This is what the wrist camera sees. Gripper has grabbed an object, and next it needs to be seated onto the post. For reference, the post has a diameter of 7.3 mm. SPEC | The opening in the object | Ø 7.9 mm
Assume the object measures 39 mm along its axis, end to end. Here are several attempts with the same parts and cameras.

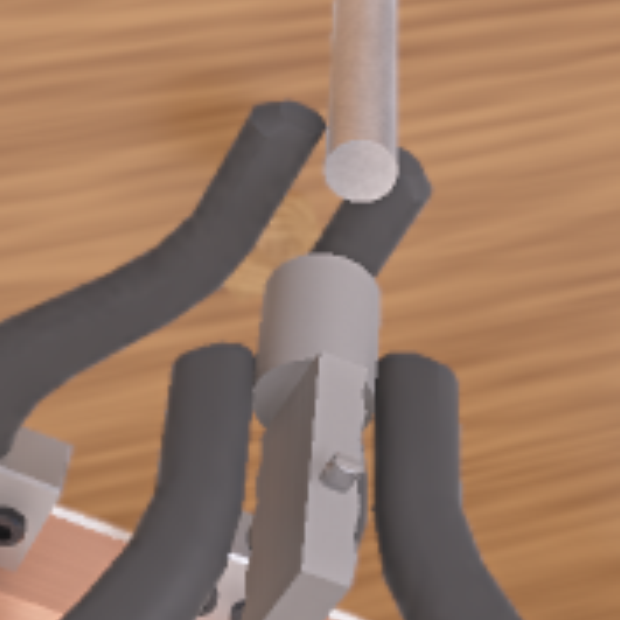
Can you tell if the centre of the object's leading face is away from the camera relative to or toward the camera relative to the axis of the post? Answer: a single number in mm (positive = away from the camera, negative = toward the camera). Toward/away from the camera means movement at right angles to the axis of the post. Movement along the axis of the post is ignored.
7.5

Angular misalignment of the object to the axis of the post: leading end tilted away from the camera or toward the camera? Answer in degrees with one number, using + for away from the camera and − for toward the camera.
-8

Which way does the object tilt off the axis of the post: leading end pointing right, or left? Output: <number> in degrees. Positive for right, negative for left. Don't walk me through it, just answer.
1

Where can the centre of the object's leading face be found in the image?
(322, 295)

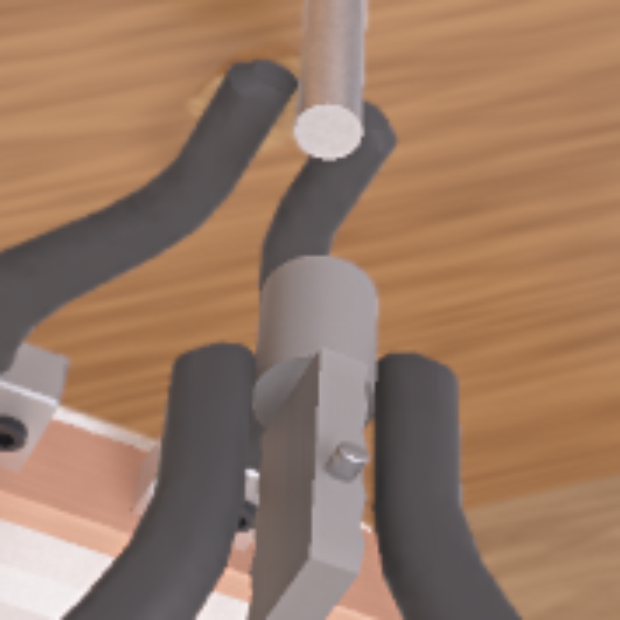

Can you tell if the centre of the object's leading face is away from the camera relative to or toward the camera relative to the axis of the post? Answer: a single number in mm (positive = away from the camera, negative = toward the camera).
0.0

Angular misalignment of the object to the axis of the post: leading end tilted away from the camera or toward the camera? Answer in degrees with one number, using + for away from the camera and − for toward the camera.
0

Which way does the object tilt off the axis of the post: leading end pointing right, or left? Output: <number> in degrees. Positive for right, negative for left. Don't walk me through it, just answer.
0

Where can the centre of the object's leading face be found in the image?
(319, 298)

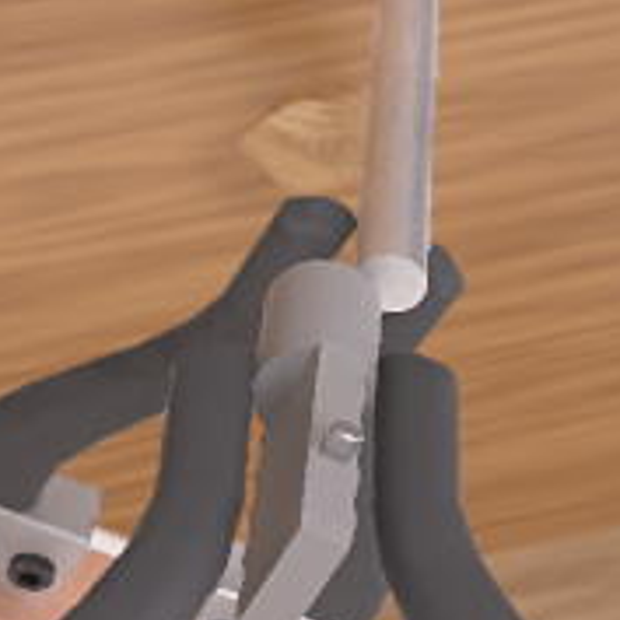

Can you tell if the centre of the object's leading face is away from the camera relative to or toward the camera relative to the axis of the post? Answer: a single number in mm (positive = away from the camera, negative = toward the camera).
2.0

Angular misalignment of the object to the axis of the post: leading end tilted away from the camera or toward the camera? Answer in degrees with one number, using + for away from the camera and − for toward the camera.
6

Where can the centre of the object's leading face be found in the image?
(323, 306)

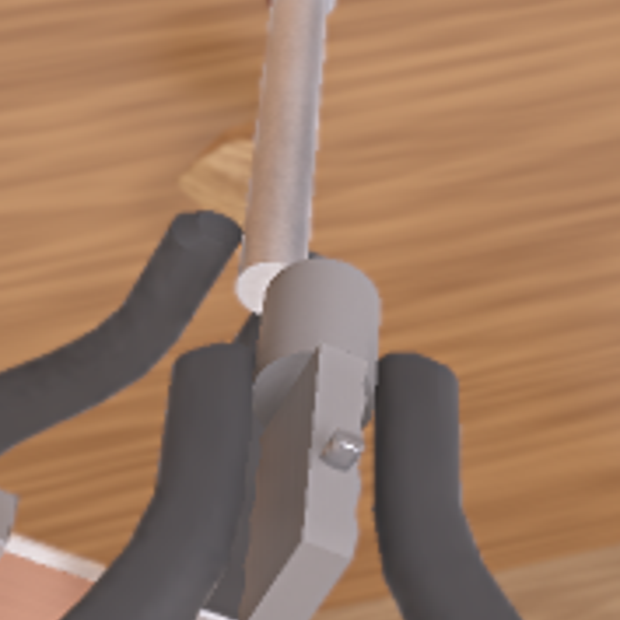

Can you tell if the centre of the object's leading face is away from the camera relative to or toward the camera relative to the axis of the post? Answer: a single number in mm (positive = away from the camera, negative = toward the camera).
-10.3

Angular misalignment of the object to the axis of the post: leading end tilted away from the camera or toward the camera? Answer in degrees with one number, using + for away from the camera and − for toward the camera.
2

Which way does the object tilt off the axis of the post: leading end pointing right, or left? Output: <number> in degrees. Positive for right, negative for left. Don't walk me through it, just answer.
1

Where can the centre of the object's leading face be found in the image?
(322, 303)

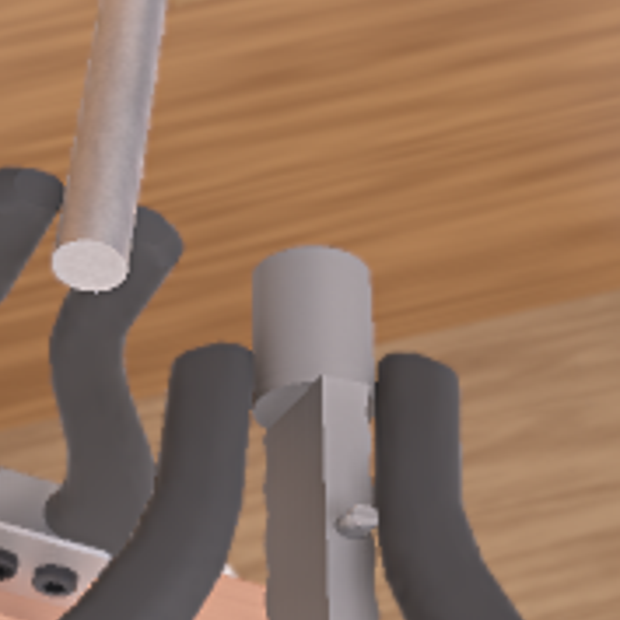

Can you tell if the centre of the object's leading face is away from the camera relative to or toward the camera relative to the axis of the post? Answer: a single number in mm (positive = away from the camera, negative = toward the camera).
-3.4

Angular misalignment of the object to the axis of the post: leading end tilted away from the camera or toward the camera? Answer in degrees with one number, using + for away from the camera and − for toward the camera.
-10

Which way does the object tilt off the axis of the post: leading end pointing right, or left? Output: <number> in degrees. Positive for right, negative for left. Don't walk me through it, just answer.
-5

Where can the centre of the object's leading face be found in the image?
(310, 275)

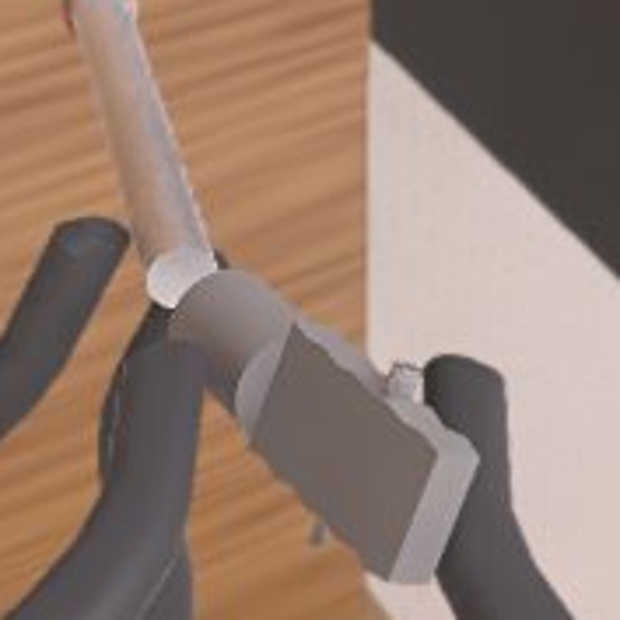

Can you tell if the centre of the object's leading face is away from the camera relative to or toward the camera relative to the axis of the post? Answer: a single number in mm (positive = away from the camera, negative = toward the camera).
0.7

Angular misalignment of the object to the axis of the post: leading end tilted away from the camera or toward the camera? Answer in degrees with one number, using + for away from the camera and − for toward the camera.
3

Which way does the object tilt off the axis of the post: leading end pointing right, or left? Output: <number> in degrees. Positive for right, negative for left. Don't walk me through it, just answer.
-17

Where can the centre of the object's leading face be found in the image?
(219, 321)

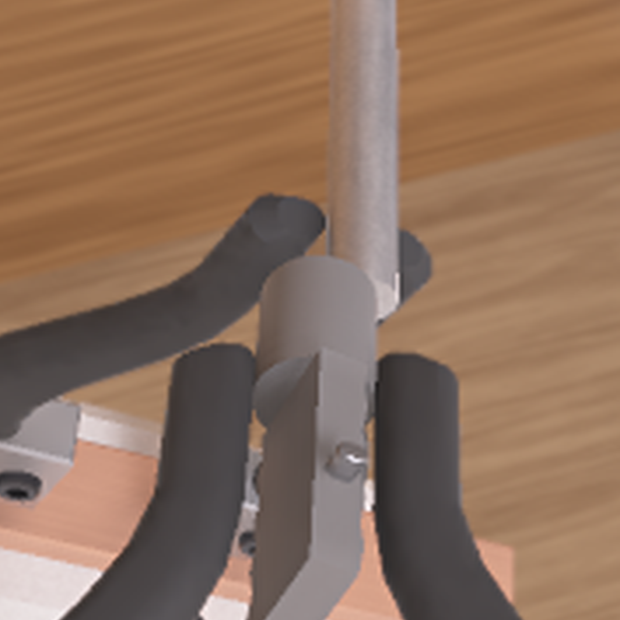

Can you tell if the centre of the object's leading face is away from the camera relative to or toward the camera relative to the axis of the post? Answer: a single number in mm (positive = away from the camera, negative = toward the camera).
-2.9

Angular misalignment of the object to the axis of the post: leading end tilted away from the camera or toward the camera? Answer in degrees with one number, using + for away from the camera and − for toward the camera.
14

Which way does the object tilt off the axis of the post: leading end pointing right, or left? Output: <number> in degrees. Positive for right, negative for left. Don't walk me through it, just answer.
1

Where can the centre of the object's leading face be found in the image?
(319, 298)

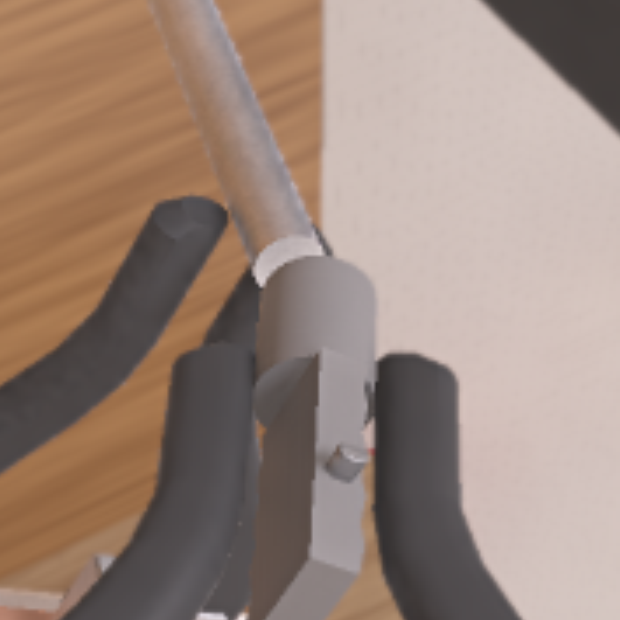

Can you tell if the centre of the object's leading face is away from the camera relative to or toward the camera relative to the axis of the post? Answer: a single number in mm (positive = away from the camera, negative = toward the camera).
-0.5

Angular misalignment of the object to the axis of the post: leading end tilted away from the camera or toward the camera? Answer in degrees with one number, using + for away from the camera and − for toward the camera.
7

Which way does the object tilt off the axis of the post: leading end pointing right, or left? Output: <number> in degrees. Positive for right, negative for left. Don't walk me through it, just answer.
17

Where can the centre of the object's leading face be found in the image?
(319, 298)
